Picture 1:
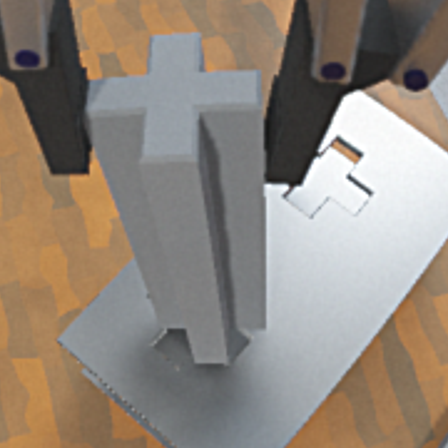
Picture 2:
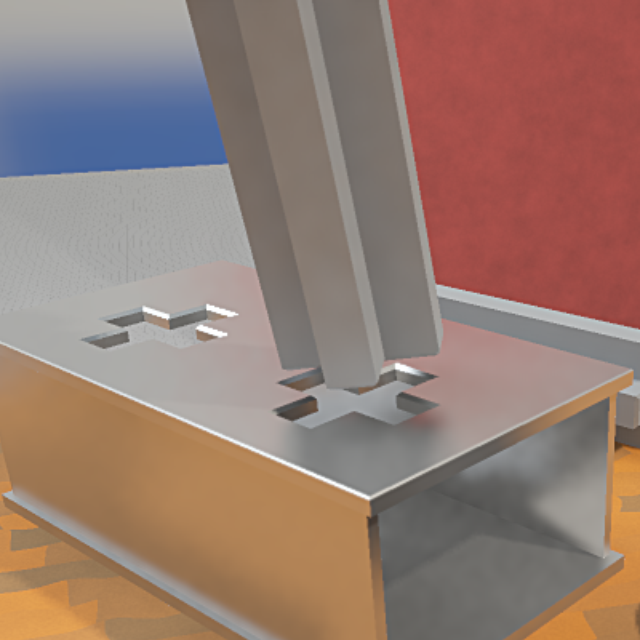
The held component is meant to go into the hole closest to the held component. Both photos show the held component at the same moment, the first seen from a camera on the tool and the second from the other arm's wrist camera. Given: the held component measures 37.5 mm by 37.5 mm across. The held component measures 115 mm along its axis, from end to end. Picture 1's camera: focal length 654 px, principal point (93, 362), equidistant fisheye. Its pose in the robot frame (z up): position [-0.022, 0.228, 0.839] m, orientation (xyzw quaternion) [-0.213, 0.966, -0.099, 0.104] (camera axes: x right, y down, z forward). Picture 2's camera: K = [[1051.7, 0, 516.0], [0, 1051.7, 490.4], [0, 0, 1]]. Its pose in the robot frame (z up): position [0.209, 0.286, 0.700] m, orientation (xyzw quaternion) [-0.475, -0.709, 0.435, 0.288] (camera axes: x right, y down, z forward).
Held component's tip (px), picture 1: (214, 315)
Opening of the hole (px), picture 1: (199, 316)
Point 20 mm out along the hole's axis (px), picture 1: (199, 299)
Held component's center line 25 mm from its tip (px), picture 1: (208, 283)
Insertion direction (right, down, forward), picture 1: [0.16, 0.24, 0.96]
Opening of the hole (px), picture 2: (356, 393)
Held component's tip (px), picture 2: (364, 354)
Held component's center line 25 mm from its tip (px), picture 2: (343, 253)
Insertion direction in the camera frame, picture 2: [0.00, 0.89, 0.46]
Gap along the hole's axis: 7.9 mm
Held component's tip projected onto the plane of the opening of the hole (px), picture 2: (367, 385)
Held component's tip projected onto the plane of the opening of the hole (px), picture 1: (213, 321)
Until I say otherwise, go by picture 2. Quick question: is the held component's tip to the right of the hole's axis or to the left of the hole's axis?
Right
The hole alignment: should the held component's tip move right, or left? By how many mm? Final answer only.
2.7 mm left
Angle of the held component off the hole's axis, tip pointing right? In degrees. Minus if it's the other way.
7.3
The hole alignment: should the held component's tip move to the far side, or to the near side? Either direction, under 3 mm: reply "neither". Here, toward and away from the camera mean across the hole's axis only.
Near side
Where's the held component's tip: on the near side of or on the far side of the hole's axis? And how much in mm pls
4.9 mm to the far side
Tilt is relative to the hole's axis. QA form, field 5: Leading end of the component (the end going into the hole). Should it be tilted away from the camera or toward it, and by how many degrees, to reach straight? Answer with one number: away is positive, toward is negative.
-3.9°
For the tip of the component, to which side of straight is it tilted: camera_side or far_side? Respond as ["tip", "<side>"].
["tip", "far_side"]
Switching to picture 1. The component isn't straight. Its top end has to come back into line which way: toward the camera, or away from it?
toward
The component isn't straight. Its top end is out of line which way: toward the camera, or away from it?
away
